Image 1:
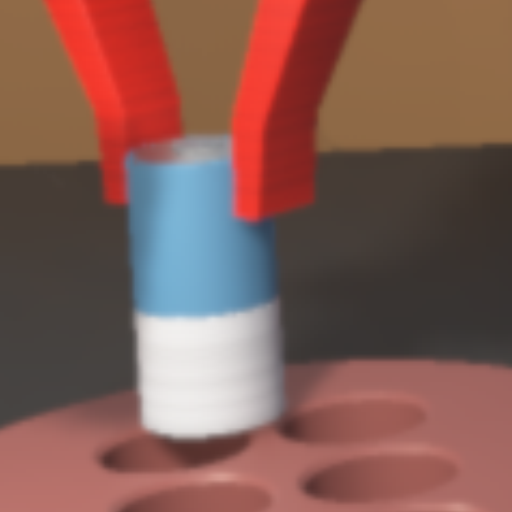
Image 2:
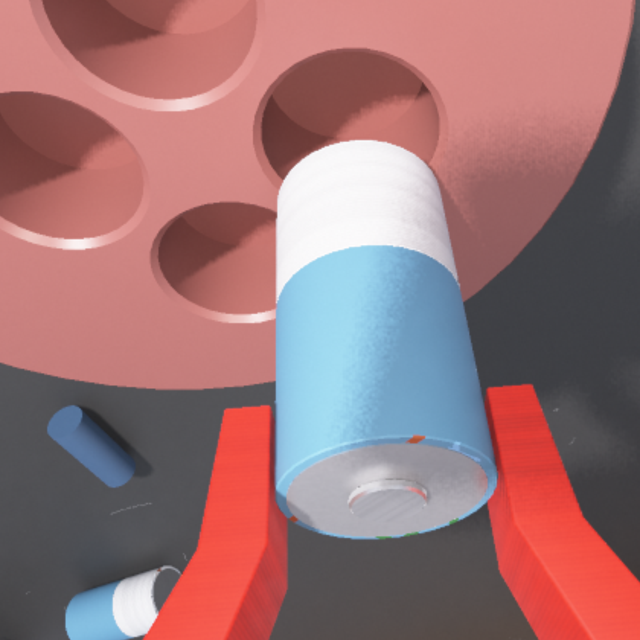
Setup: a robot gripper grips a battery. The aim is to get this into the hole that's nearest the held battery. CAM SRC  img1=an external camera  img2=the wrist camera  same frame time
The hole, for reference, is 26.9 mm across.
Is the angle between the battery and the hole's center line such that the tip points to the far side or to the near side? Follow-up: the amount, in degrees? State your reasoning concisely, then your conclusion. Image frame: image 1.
If it were straight, the battery would be seen about 72° from end-on
It's seen about 74° from end-on
Its back end leans 74 - 72 = 2° to the far side, so its tip points to the near side
Final answer: Near side, 2 deg
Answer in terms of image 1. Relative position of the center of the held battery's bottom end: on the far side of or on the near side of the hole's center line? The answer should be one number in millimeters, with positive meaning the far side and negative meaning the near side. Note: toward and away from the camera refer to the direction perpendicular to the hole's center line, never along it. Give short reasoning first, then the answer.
Image 1: tip at (214, 416), hole at (175, 445)
Image 2: tip at (359, 206), hole at (351, 140)
Let g be the gap along the axis, d the offset away from image 1's camera, and s the offset to the right in image 1
s ≈ 7.5 mm
In image 1 it looks 4.3 mm out along the axis: 0.95 g + 0.31 d = 4.3
In image 2 it looks 0.4 mm across the axis (right is positive): 0.69 d - 0.72 s = 0.4
Solving: g = 1.8 mm, d = 8.4 mm
Final answer: 8.4
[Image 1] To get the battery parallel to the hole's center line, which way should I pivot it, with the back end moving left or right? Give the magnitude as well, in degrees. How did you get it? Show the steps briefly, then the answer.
Tip at (214, 416)
50 mm back along its center line: (197, 149)
If it were straight, that would be at (191, 152)
The difference has a component of 6.1 px right
At about 5.6 px/mm, that's 6.1 / 5.6 = 1.1 mm
Its back end leans asin(1.1 / 50) = 1° that way, so its tip points left
Final answer: Left, 1 deg
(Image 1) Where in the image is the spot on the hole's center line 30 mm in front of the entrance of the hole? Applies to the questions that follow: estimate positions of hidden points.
(160, 285)
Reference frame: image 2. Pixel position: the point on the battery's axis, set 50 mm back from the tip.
(387, 495)
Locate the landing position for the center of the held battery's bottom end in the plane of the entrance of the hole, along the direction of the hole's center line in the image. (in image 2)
(358, 199)
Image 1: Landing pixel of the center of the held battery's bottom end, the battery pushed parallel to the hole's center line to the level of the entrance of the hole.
(215, 425)
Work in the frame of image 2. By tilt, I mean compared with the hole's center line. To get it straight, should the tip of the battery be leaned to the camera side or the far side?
Lean it 2° to the far side.
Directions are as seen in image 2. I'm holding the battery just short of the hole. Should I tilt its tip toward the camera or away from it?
Away from the camera.
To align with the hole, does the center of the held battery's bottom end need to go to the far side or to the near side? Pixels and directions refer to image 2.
Near side
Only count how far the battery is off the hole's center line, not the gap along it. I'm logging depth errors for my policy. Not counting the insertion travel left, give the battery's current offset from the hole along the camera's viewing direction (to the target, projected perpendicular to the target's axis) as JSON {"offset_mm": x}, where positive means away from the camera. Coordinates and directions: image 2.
{"offset_mm": 11.2}
